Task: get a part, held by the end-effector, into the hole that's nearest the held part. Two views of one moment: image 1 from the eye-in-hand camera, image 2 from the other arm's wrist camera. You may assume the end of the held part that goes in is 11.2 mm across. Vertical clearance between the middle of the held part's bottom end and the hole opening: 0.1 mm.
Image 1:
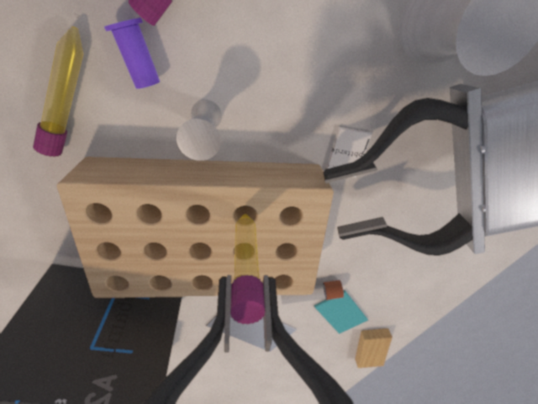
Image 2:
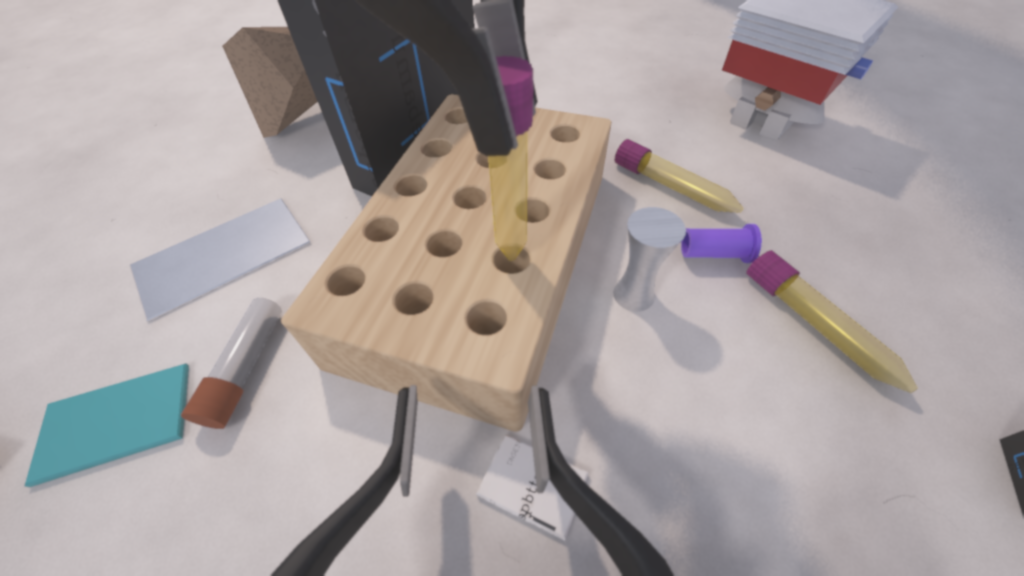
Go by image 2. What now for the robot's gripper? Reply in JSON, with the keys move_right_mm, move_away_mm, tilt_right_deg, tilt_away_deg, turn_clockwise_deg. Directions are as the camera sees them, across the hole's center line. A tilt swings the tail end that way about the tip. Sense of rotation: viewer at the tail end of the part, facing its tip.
{"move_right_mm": 0.0, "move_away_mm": 0.0, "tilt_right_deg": 0, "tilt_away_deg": 0, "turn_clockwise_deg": 0}
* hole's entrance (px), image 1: [245, 216]
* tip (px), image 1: [245, 216]
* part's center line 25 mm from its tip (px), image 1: [245, 243]
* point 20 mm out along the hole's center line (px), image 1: [245, 237]
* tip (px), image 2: [511, 258]
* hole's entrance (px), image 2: [511, 258]
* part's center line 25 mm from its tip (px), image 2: [509, 206]
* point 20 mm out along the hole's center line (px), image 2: [510, 218]
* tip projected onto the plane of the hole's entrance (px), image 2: [511, 258]
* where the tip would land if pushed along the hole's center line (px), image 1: [245, 216]
